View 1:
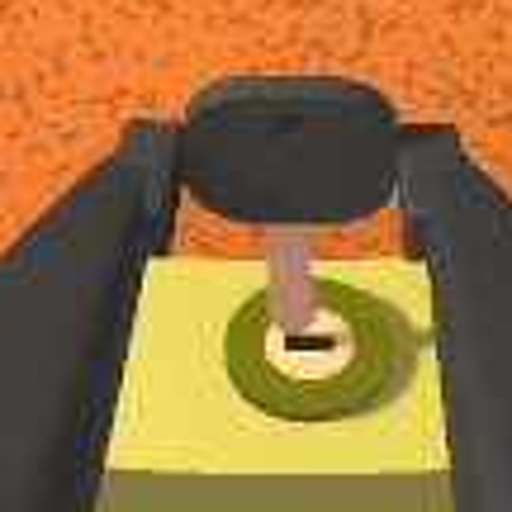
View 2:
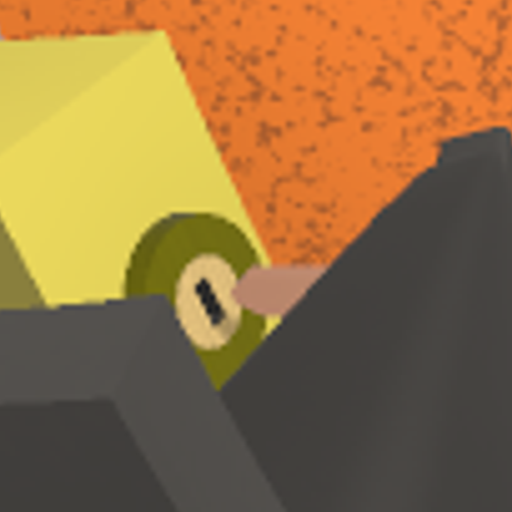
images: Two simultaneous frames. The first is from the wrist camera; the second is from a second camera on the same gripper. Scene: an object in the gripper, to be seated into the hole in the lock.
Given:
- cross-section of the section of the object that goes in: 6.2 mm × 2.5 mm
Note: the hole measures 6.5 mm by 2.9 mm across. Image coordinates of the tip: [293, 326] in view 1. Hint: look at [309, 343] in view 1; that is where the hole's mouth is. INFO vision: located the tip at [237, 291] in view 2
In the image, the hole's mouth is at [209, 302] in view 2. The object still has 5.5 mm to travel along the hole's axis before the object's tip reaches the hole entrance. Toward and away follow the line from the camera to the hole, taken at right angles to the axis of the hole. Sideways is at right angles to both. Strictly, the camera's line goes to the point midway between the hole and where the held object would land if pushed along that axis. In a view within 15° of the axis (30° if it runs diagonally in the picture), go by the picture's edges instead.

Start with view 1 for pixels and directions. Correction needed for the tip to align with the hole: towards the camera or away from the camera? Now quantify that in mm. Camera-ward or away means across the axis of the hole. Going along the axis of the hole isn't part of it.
0.0 mm
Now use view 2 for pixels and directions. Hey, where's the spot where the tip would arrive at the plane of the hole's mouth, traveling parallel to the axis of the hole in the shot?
[202, 289]
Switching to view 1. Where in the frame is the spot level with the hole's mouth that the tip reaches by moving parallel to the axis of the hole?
[294, 343]
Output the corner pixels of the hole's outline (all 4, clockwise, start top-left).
[285, 335], [333, 334], [333, 351], [285, 351]
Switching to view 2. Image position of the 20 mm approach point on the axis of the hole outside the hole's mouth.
[342, 308]
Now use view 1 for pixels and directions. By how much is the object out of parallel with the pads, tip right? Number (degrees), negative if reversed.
0
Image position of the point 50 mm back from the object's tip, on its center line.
[289, 94]
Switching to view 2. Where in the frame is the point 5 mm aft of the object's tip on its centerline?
[271, 292]
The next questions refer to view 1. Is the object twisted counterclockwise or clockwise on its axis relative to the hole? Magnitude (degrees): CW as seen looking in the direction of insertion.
Hard to tell from this view: somewhere between 13° clockwise and 18° counterclockwise. I'd look again from closer, or from another side.
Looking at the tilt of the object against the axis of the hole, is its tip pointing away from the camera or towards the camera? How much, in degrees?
towards, 3°
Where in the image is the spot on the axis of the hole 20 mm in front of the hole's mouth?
[308, 275]
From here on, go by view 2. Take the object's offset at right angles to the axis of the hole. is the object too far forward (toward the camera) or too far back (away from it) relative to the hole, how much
too far forward, 1.4 mm
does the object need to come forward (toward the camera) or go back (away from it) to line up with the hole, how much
back, 1.4 mm
